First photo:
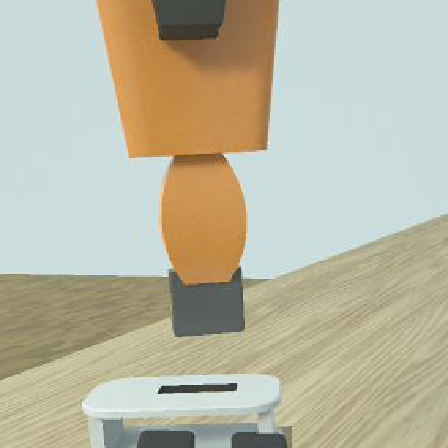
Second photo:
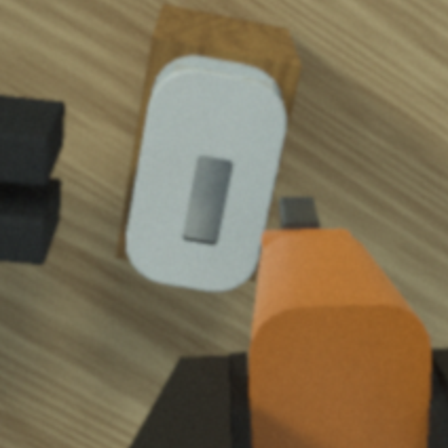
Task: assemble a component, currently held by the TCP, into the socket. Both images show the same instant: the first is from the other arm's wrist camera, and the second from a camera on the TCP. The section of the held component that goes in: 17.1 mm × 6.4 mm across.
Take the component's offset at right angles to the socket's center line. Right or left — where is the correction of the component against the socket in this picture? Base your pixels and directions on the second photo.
Left

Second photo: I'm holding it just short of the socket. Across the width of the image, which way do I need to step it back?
To the left.

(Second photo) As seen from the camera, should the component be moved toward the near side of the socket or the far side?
near

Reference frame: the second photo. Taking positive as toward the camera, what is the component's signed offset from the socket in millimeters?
-5.9 mm

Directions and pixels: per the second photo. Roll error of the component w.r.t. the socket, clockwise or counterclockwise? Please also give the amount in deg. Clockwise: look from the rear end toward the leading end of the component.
12.4° counterclockwise

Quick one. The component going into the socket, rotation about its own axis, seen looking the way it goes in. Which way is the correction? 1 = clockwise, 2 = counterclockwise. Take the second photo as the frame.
1

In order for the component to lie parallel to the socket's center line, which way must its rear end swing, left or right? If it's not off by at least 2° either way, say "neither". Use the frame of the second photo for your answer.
neither
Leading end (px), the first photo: (208, 332)
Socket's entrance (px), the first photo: (197, 388)
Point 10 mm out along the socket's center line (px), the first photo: (194, 345)
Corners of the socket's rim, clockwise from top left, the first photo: (161, 385), (237, 383), (235, 391), (156, 394)
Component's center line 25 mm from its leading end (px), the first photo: (201, 226)
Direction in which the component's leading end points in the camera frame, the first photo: [0.05, 0.96, 0.28]
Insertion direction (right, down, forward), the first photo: [0.05, 0.96, 0.28]
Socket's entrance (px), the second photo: (207, 200)
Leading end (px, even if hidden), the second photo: (296, 238)
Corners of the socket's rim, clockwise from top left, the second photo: (197, 154), (233, 160), (216, 246), (181, 239)
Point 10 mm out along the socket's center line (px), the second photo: (207, 217)
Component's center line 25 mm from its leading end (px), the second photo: (306, 289)
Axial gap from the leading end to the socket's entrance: 9.2 mm
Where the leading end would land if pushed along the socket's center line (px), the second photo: (293, 222)
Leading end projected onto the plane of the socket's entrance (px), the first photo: (210, 368)

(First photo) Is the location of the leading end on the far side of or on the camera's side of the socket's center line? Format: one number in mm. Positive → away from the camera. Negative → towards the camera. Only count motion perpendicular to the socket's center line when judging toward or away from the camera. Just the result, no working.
+16.9

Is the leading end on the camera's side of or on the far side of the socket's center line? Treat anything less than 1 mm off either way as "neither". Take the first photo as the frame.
Far side
